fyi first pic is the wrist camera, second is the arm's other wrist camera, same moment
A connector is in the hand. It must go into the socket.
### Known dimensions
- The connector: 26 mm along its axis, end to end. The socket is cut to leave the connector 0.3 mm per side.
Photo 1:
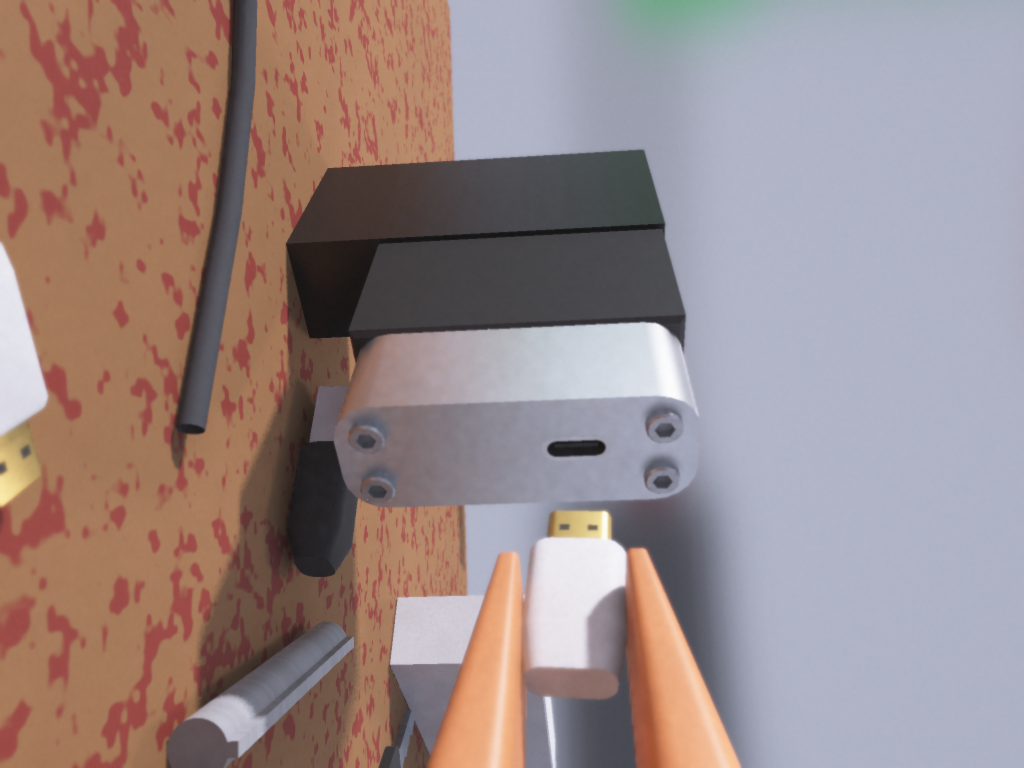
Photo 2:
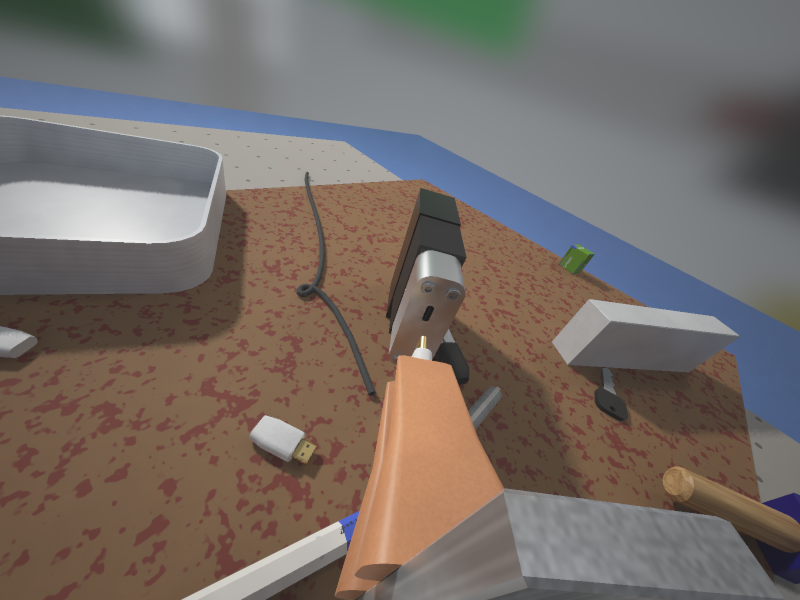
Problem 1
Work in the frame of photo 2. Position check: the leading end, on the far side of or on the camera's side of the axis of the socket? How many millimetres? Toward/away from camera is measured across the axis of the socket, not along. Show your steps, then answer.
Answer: Photo 2: leading end at (421, 342), socket at (427, 313)
Photo 1: leading end at (579, 516), socket at (576, 448)
Let g be the gap along the axis, d the offset away from photo 2's camera, and s the offset to the right in photo 2
s ≈ -2.6 mm
In photo 2 it looks 10.7 mm out along the axis: 0.65 g + 0.76 d + 0.01 s = 10.7
In photo 1 it looks -0.1 mm across the axis (right is positive): -0.95 d + 0.3 s = -0.1
Solving: g = 17.3 mm, d = -0.7 mm
=> camera's side, 0.7 mm

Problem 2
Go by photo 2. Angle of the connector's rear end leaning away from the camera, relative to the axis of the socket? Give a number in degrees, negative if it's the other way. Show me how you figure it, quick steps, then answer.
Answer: If it were straight, the connector would be seen about 46° from end-on
It's seen about 50° from end-on
Its rear end leans 50 - 46 = 4° away from the camera, so its leading end points towards the camera
=> 4
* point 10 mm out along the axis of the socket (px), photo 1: (578, 493)
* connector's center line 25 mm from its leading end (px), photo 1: (571, 676)
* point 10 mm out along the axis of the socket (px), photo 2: (428, 330)
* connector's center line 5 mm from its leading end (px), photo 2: (420, 353)
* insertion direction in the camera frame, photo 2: [0.07, -0.61, 0.79]
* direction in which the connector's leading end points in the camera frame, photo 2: [0.12, -0.66, 0.74]
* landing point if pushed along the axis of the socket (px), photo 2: (421, 312)
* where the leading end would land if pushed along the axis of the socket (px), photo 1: (575, 434)
